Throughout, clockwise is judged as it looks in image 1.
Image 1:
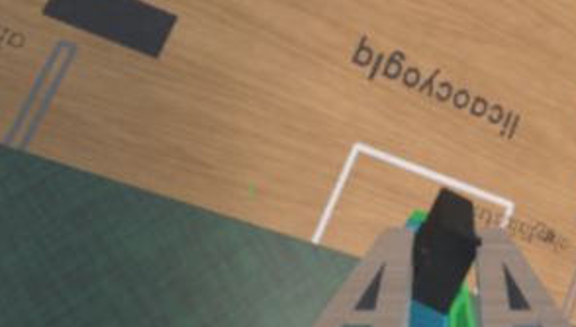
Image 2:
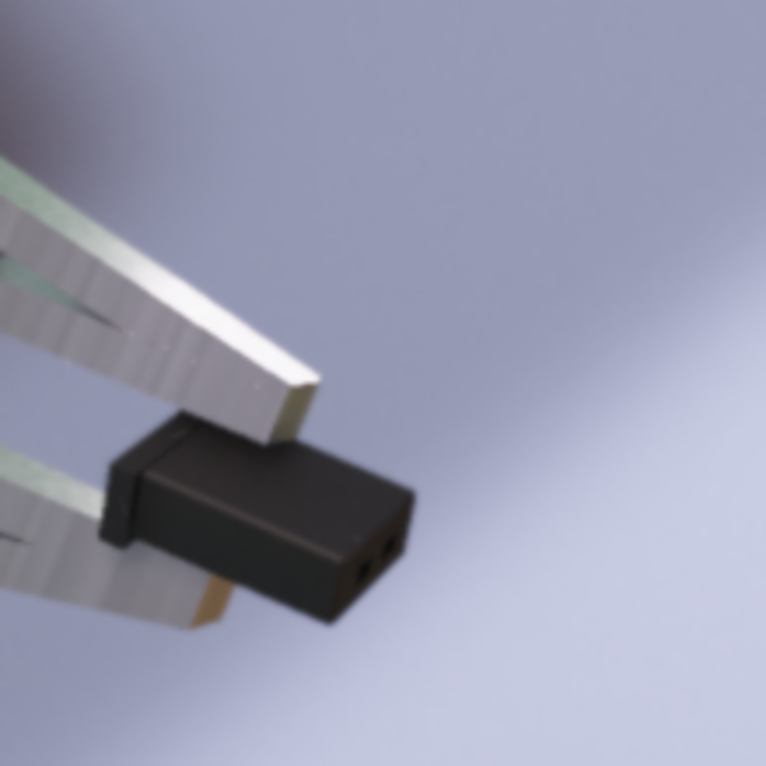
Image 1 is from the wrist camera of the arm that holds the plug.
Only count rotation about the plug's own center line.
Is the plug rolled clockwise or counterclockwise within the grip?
Clockwise
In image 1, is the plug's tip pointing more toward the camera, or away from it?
Away
